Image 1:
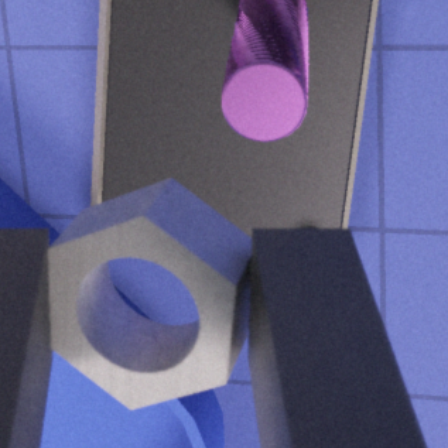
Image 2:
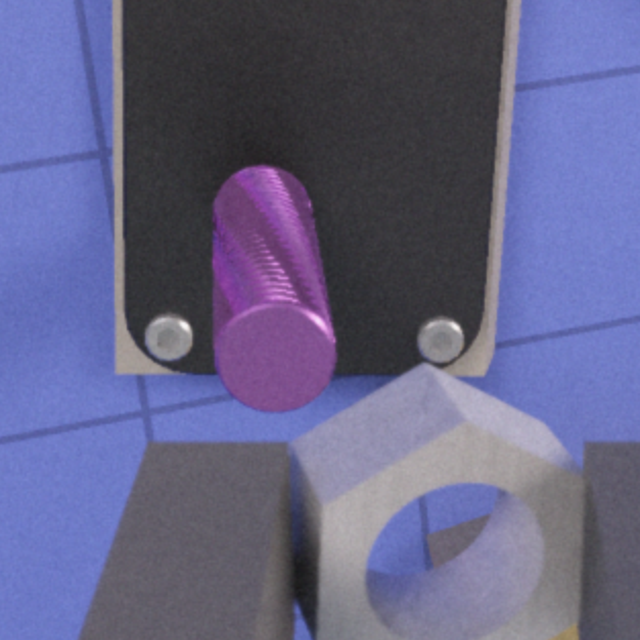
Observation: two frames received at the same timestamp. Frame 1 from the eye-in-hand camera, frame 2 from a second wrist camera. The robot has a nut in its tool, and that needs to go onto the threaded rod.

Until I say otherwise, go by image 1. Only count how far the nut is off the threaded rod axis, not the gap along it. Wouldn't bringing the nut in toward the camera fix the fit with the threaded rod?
Yes

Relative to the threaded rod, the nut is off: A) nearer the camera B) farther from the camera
B

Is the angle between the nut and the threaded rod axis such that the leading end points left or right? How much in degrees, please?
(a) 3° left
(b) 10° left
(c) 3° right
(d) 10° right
d

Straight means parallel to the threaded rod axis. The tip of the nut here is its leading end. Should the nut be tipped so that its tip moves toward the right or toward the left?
Its tip should move toward the left.
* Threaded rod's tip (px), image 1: [263, 103]
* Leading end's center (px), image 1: [165, 271]
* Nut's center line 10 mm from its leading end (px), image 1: [137, 315]
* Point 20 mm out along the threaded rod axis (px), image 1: [258, 160]
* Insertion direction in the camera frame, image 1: [0.12, -0.37, 0.92]
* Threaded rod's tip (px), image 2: [276, 359]
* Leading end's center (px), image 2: [414, 498]
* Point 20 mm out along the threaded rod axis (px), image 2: [284, 450]
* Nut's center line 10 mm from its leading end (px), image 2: [455, 565]
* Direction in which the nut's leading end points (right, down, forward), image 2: [-0.29, -0.37, 0.88]
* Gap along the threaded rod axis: 40 mm
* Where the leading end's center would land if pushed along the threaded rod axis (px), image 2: [368, 306]
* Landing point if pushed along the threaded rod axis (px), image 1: [197, 135]

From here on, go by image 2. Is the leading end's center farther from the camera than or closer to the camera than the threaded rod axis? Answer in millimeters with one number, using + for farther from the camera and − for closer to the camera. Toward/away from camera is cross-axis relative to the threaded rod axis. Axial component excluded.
-4
